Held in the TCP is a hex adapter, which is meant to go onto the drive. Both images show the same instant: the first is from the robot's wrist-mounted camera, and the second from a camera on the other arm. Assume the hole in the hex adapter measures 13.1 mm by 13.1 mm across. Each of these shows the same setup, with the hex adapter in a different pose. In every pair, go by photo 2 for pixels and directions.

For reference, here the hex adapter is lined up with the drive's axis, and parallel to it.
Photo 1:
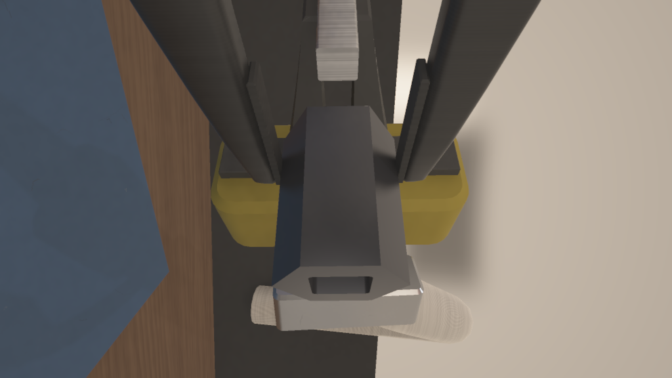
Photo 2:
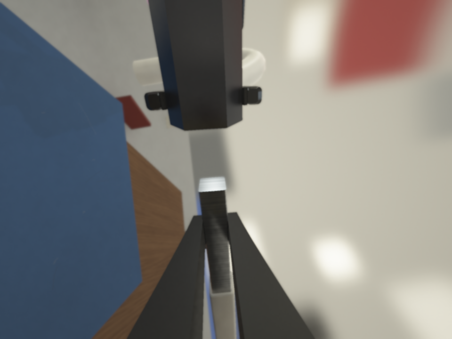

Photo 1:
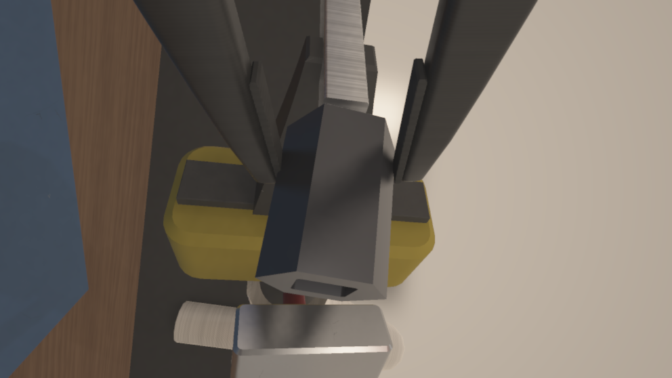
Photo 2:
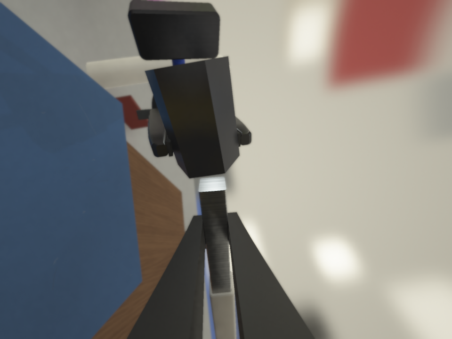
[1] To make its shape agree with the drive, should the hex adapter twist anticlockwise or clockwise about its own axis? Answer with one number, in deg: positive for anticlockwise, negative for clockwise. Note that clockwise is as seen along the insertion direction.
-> 3
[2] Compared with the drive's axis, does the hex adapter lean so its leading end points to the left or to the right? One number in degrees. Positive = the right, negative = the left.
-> 7
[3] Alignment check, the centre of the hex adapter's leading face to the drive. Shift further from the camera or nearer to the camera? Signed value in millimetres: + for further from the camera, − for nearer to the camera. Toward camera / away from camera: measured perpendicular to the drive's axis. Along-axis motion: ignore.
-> -3

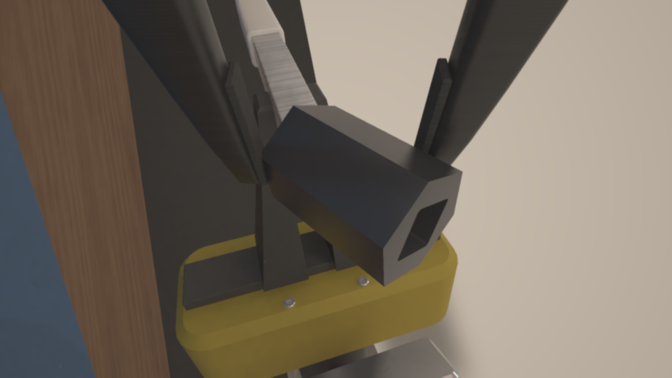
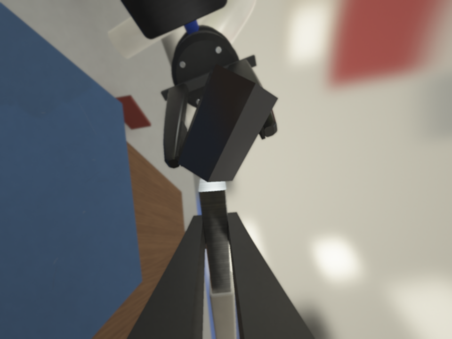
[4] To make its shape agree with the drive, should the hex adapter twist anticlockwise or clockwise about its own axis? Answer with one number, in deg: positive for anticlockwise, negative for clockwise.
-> 25
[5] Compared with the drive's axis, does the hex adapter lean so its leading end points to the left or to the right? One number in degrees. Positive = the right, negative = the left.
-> -27
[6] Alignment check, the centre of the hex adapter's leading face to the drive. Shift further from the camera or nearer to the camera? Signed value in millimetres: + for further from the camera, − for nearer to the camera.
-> -3

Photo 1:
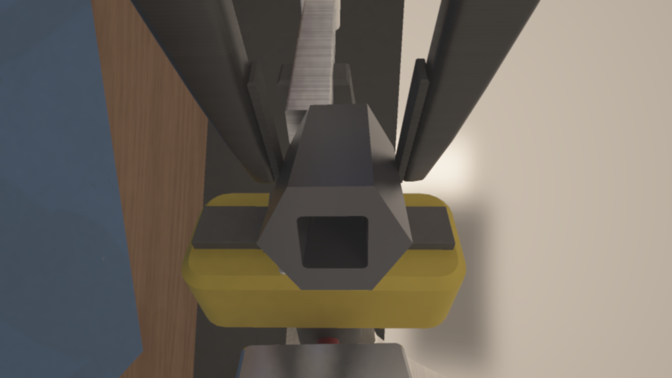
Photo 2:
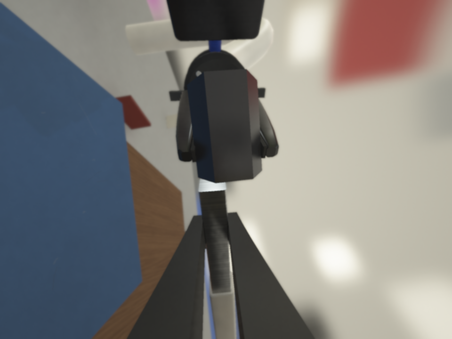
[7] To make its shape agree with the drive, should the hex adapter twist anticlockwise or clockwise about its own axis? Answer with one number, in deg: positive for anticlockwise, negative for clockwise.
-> -2
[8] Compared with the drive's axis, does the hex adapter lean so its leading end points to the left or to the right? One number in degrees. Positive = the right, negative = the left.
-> 2
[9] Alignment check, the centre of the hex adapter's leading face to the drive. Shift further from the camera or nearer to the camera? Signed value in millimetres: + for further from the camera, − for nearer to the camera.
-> 2

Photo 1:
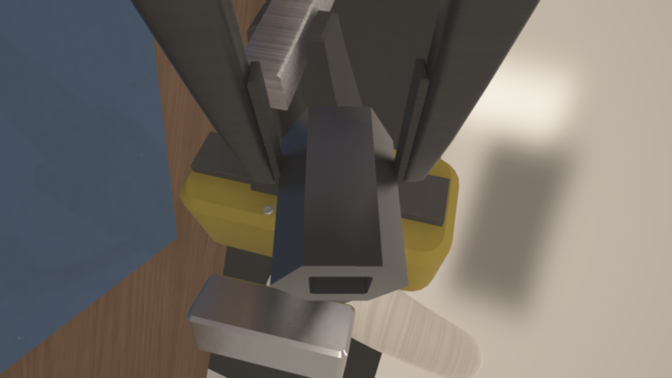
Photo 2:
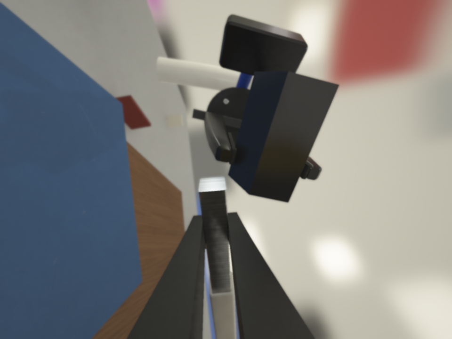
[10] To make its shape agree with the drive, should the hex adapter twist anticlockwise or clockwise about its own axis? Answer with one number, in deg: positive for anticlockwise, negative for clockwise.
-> 5
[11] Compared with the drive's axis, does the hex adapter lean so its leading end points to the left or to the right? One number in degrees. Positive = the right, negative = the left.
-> -16
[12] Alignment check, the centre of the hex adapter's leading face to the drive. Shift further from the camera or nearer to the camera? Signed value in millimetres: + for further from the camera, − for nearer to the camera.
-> 7
